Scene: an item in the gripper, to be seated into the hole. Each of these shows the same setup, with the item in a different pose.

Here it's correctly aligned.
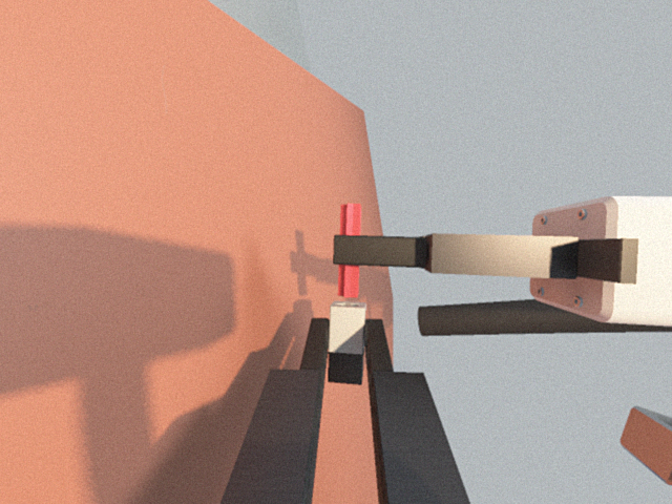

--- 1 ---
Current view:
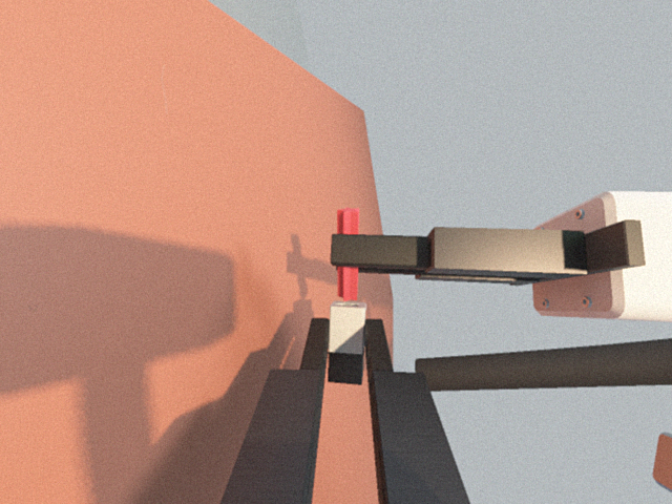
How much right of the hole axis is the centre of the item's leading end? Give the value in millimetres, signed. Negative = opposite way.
-0.2

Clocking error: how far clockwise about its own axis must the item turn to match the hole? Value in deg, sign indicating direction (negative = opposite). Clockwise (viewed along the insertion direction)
0.7

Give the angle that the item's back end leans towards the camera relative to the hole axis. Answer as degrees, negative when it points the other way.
20.2

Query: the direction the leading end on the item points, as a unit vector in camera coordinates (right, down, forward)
[0.01, 0.93, 0.36]

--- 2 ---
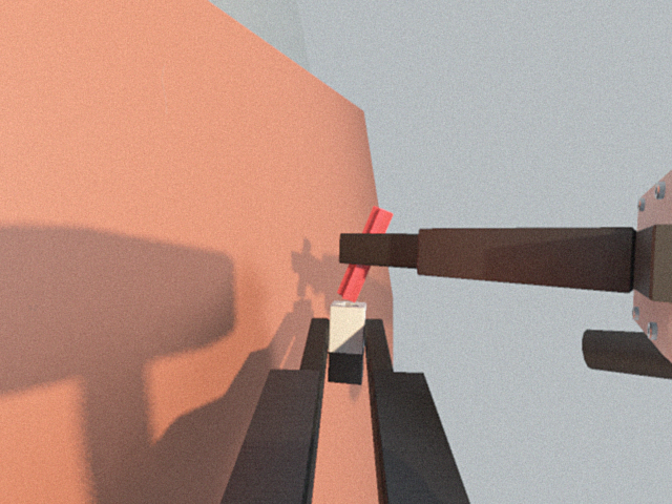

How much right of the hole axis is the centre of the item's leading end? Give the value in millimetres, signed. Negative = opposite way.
-0.9

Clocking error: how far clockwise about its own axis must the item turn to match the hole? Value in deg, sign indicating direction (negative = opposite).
-2.0

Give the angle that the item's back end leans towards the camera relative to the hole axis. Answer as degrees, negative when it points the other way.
7.3

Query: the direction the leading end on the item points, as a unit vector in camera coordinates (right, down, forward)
[-0.38, 0.91, 0.15]

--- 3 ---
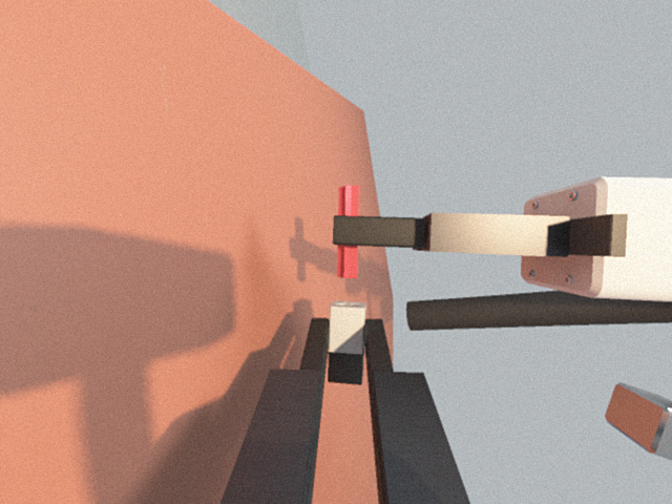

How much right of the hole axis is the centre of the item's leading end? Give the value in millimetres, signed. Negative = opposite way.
-0.8

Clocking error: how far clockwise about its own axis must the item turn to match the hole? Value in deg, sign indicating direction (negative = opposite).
2.4

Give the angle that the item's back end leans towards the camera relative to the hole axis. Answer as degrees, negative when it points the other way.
0.2

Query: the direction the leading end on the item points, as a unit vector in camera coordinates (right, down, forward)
[-0.02, 1.00, 0.02]

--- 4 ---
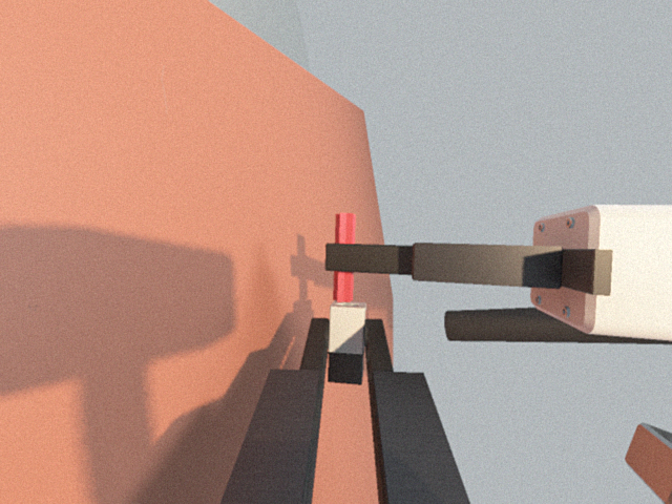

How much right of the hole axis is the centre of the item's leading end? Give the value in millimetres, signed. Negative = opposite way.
-3.2

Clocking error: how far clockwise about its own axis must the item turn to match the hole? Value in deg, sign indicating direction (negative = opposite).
-6.7

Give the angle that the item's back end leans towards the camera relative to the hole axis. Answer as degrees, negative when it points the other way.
0.0

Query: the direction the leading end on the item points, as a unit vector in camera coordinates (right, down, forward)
[-0.03, 1.00, 0.02]

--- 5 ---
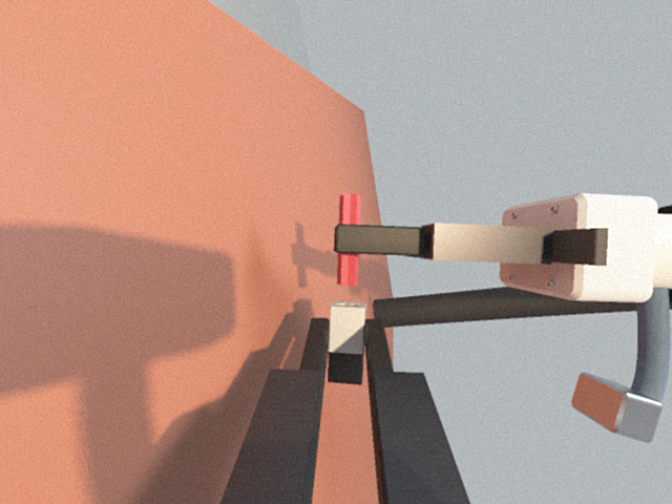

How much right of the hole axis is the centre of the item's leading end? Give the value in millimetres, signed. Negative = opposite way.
-1.1

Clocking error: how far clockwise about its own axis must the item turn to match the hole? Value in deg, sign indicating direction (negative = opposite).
-10.4

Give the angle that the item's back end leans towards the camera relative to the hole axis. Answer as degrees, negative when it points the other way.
0.0

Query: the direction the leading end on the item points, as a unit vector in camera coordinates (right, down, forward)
[-0.03, 1.00, 0.02]

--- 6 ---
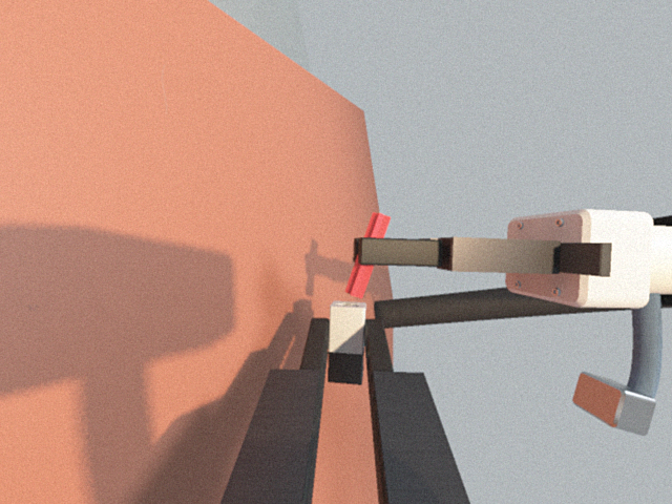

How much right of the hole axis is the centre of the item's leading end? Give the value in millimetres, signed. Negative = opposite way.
3.2

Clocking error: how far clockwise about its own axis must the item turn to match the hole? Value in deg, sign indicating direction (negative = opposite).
-1.1

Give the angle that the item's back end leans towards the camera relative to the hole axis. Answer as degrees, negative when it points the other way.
-1.4

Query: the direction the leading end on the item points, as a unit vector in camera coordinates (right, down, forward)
[-0.33, 0.94, 0.01]

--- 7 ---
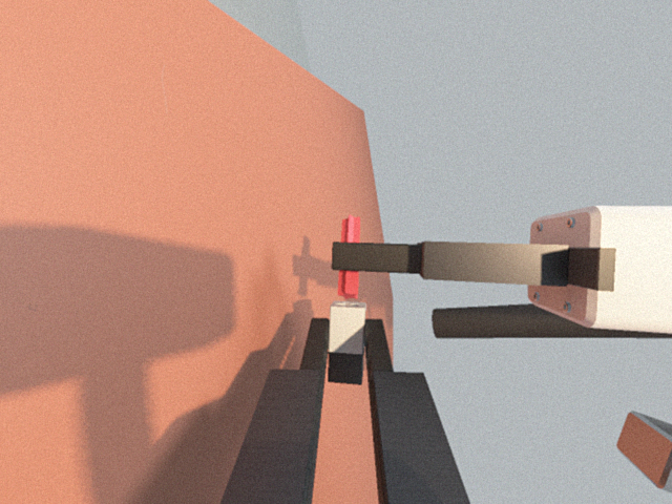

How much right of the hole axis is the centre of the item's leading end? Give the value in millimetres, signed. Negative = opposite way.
-0.1

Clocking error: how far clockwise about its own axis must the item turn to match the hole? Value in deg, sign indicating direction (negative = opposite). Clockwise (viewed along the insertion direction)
5.2

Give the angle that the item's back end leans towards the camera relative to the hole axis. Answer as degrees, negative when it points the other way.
-30.2

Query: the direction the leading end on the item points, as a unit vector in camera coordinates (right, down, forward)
[-0.06, 0.87, -0.48]
